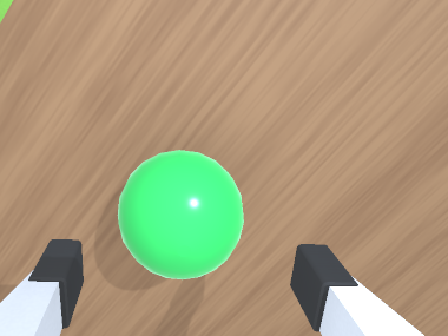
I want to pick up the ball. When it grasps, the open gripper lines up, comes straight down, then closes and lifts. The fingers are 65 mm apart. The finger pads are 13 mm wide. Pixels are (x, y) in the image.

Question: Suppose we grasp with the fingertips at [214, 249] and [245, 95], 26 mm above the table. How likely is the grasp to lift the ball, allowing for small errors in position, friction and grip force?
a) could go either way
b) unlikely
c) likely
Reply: b
